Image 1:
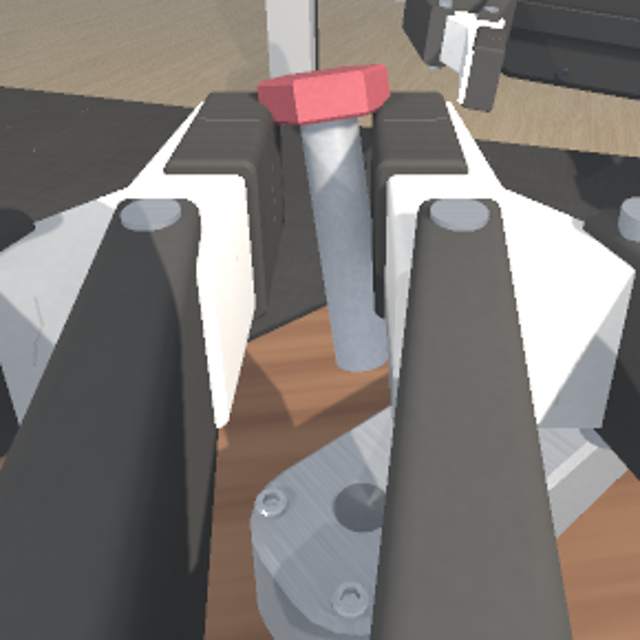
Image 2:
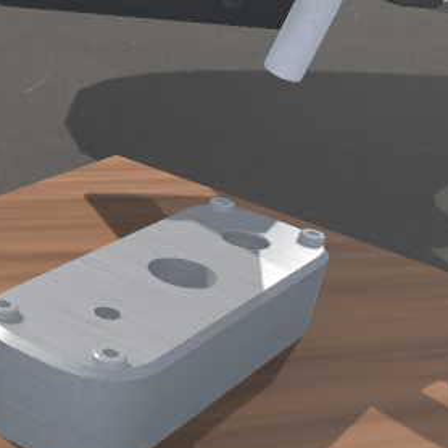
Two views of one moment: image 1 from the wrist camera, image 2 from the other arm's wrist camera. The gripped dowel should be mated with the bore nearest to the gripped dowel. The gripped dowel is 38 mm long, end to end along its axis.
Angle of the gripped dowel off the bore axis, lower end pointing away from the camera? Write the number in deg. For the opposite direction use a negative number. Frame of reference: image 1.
-11
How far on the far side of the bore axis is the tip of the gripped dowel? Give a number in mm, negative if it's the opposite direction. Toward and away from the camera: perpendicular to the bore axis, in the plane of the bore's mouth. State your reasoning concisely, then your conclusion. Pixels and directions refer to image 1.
Image 1: lower end at (363, 357), bore at (362, 505)
Image 2: lower end at (282, 71), bore at (245, 239)
Let g be the gap along the axis, d the offset away from image 1's camera, and s the offset to the right in image 1
s ≈ 0.0 mm
In image 1 it looks 17.5 mm out along the axis: 0.64 g + 0.77 d = 17.5
In image 2 it looks 29.8 mm out along the axis: 0.94 g - 0.3 d - 0.17 s = 29.8
Solving: g = 30.8 mm, d = -2.9 mm
Final answer: -2.9
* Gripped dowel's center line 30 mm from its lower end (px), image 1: (331, 137)
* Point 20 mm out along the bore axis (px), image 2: (273, 136)
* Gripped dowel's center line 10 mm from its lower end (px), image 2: (309, 17)
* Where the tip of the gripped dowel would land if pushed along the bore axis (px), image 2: (239, 233)
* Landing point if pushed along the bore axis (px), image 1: (362, 520)
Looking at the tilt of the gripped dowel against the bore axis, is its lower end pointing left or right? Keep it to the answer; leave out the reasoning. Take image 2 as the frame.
Left
